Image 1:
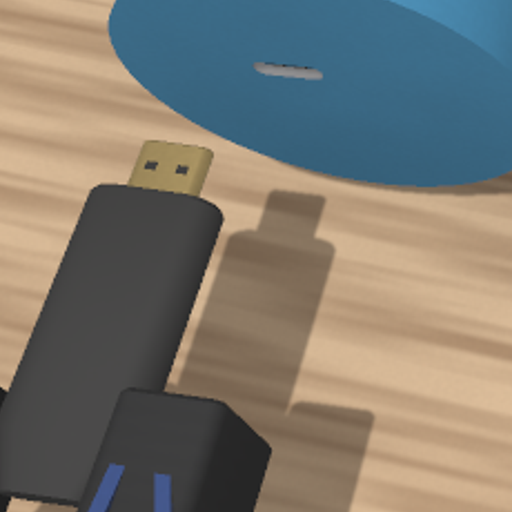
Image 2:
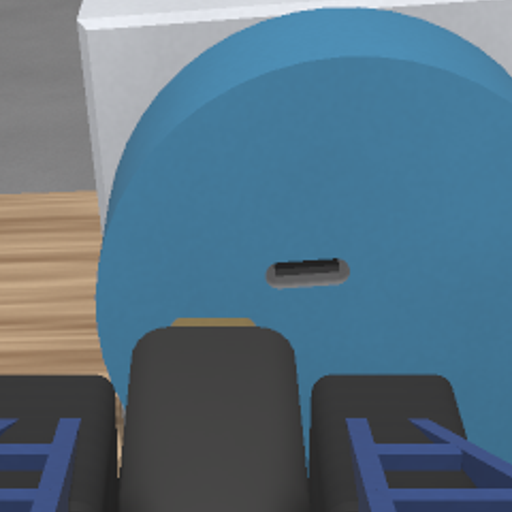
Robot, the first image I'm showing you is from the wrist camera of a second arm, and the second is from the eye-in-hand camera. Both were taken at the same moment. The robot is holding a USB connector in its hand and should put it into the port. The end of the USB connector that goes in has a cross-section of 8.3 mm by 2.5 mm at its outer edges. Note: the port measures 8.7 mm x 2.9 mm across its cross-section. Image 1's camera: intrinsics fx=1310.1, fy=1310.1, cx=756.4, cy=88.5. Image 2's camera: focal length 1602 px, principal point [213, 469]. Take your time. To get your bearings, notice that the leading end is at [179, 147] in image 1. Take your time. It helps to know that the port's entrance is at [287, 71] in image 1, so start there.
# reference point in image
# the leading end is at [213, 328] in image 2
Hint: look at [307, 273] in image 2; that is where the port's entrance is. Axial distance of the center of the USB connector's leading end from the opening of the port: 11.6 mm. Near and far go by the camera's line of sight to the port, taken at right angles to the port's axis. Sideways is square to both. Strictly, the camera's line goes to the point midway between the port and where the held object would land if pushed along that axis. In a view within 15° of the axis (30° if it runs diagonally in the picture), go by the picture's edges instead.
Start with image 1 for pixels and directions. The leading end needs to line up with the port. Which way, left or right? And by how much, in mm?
8.5 mm right
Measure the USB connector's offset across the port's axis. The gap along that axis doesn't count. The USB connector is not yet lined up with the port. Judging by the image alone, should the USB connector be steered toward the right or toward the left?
Toward the right
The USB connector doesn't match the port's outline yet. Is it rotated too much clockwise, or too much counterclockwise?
It's rotated too much clockwise.
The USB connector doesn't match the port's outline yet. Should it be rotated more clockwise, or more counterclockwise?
It should be rotated more counterclockwise.
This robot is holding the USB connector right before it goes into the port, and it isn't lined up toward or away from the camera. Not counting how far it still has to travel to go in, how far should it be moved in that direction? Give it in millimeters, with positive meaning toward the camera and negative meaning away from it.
+4.7 mm
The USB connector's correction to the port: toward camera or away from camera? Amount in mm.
Toward camera, 4.7 mm.
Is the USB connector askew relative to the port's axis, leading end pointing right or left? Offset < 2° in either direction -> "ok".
ok
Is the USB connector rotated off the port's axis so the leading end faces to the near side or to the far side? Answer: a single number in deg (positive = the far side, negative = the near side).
0
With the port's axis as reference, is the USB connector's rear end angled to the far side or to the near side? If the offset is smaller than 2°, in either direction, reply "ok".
ok
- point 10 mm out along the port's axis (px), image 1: [262, 143]
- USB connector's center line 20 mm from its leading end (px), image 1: [118, 306]
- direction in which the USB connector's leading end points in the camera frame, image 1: [0.12, -0.86, 0.49]
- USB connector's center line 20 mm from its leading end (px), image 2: [213, 425]
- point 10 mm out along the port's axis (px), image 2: [312, 312]
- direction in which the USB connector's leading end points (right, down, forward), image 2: [0.00, -0.49, 0.87]
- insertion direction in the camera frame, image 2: [0.00, -0.49, 0.87]
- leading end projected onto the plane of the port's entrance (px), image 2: [213, 282]
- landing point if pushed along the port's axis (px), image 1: [211, 63]
